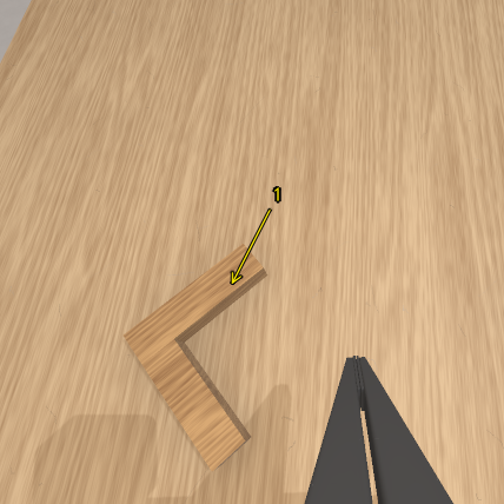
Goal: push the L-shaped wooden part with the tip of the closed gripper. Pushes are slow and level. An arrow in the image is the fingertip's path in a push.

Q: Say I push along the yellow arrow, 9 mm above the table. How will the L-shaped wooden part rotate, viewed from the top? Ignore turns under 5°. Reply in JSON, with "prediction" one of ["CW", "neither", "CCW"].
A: {"prediction": "neither"}
